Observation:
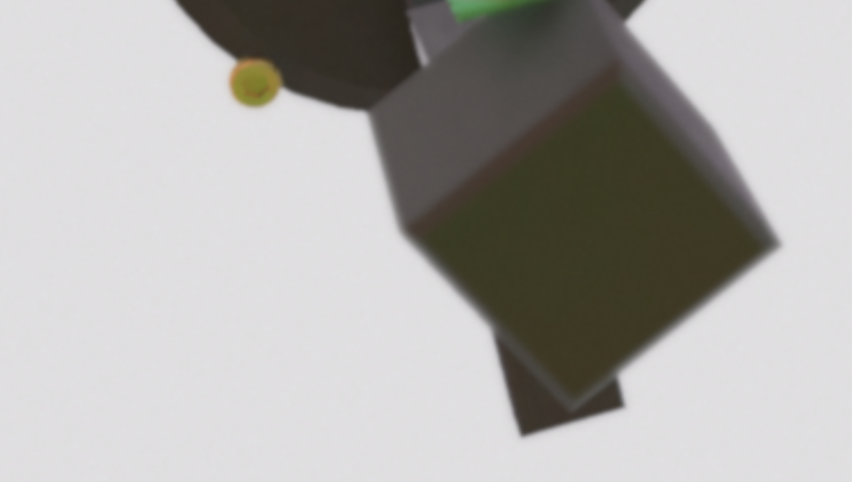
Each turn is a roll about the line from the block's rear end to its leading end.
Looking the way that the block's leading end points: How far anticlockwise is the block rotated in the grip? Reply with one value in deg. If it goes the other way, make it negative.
-26
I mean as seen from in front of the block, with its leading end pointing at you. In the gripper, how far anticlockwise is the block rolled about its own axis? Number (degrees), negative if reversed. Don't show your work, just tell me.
26
